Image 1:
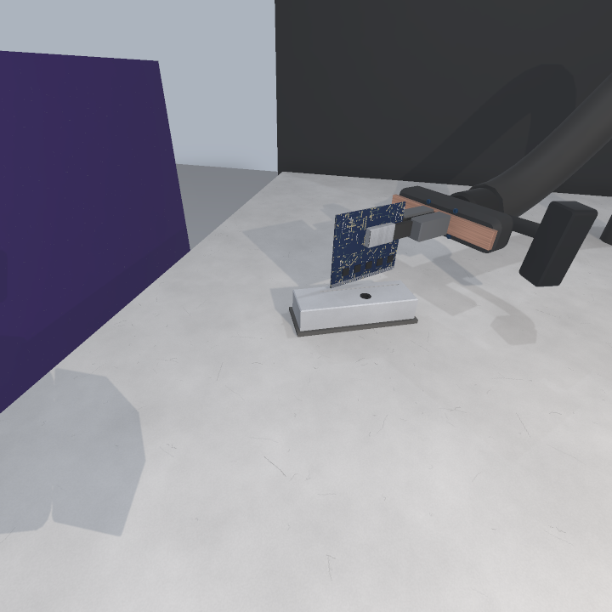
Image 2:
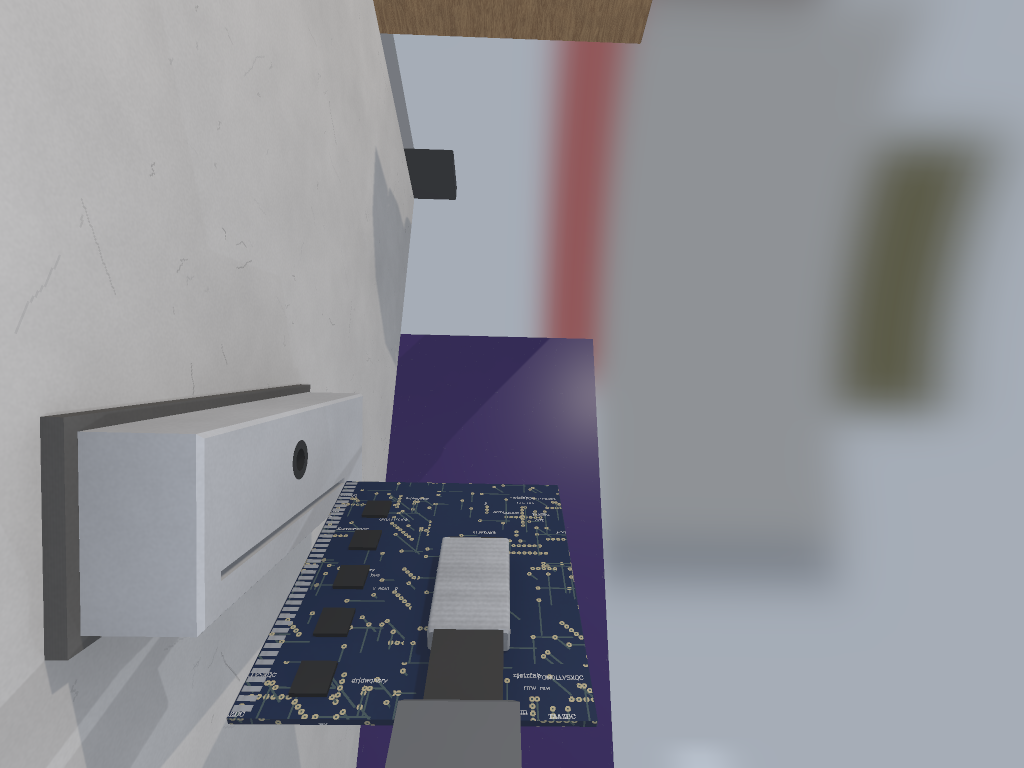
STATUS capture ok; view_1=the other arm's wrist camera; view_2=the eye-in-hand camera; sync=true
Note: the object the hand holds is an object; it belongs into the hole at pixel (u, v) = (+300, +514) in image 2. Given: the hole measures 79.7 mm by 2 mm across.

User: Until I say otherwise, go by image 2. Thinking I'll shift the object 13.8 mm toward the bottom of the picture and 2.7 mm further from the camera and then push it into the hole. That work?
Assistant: No. That move goes the wrong way. Roll the object 20 deg clockwise, as seen from its back end. Shift the object 13.8 mm toward the top of the picture and 2.7 mm further from the camera. Then guide it straight in.
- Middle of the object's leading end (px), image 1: (363, 278)
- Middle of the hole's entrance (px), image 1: (360, 287)
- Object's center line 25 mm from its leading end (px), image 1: (366, 254)
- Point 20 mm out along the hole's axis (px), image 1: (362, 269)
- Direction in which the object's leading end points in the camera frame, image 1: [-0.03, 0.83, 0.55]
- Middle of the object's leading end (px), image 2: (302, 569)
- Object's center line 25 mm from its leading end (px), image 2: (400, 571)
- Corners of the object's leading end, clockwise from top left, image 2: (344, 484), (344, 488), (231, 715), (230, 709)
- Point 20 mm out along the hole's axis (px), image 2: (374, 515)
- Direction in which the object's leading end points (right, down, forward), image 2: [-1.00, -0.02, -0.02]
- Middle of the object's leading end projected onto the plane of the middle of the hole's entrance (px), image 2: (289, 569)
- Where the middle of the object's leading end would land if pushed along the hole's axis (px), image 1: (362, 281)

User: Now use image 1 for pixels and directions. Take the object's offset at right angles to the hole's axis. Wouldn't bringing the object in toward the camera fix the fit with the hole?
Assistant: Yes

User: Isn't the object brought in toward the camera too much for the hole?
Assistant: No
